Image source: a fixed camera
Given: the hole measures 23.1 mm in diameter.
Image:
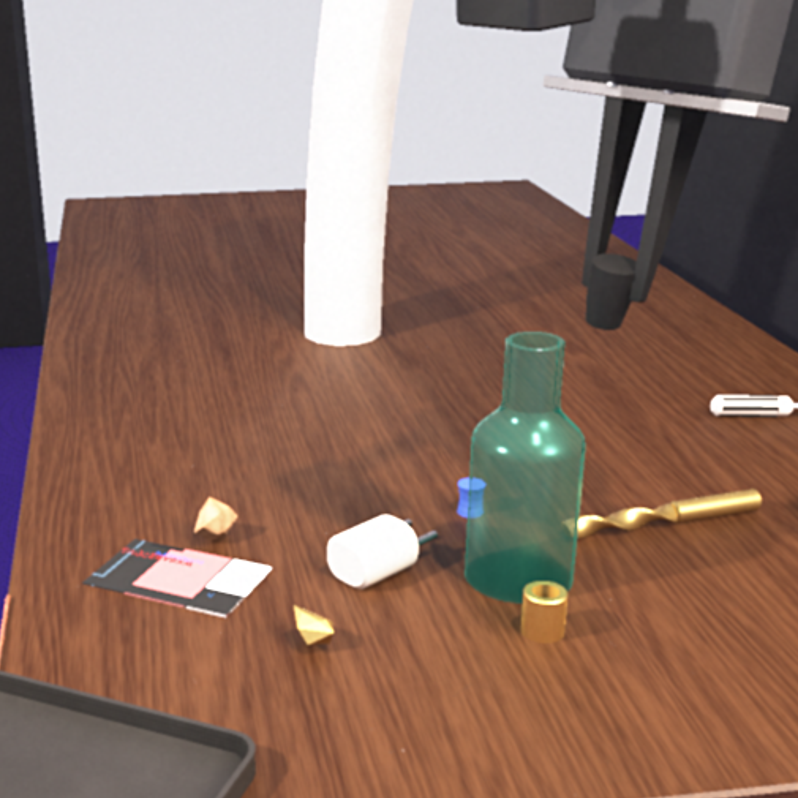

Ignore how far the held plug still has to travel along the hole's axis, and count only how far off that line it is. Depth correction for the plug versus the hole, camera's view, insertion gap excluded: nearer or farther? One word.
nearer
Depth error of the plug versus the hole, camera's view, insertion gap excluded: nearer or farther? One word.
farther
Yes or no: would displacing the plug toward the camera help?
Yes
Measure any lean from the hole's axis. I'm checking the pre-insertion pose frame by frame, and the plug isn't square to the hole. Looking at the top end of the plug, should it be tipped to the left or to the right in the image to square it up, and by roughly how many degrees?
To the left, about 7°
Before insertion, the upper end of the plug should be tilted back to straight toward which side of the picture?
Left
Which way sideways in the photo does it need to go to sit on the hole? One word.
left
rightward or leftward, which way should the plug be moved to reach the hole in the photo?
leftward
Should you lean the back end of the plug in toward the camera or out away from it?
away
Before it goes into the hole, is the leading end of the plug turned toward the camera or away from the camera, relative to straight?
away
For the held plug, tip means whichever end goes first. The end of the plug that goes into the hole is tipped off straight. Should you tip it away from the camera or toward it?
toward
